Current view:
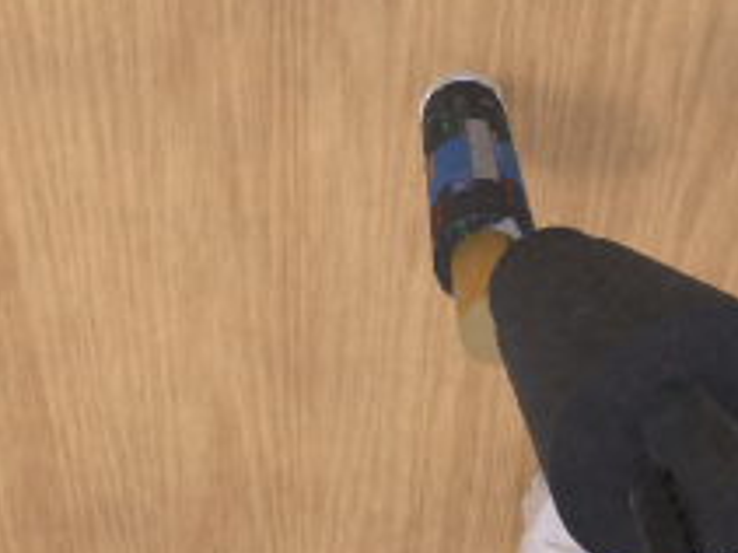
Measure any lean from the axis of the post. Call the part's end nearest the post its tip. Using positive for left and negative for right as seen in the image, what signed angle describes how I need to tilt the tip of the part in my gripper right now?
-12°

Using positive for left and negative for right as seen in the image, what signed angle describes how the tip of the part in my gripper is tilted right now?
12°

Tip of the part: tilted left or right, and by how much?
Left by 12°

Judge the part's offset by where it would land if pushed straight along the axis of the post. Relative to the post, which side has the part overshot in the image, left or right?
Right

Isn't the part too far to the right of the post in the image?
Yes

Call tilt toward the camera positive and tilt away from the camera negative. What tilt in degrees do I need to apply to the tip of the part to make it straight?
+6°

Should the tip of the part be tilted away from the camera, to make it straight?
No

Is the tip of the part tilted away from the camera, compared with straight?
Yes

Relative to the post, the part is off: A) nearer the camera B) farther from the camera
A
